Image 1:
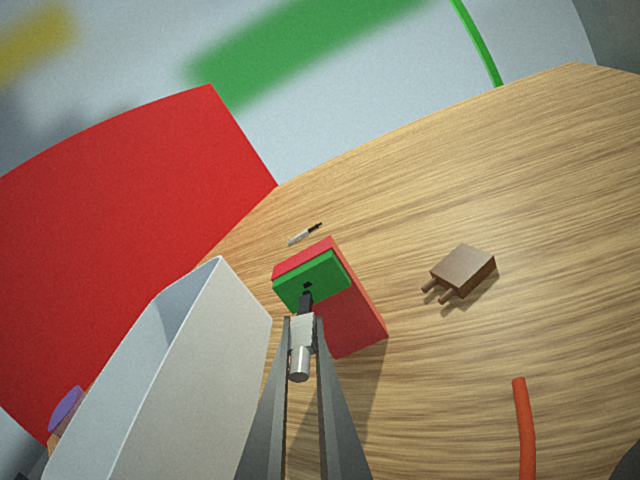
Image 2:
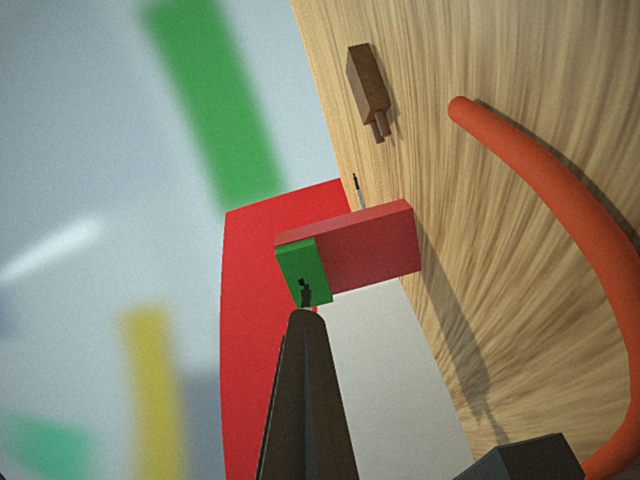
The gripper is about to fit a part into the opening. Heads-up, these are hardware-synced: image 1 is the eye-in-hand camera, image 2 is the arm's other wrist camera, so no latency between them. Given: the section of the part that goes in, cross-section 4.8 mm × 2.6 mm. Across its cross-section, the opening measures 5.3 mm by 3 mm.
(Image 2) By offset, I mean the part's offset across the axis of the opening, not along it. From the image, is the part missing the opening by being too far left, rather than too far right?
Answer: No
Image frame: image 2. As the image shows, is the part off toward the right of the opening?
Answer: Yes
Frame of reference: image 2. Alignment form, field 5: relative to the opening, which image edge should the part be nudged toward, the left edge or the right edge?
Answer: Left edge
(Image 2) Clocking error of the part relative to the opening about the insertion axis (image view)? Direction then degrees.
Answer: CW 13 deg
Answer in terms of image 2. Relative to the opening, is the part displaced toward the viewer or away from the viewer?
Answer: Away from the viewer
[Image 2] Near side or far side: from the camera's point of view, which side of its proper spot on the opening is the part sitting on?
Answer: Far side
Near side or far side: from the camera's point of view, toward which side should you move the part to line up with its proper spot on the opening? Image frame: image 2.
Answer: Near side
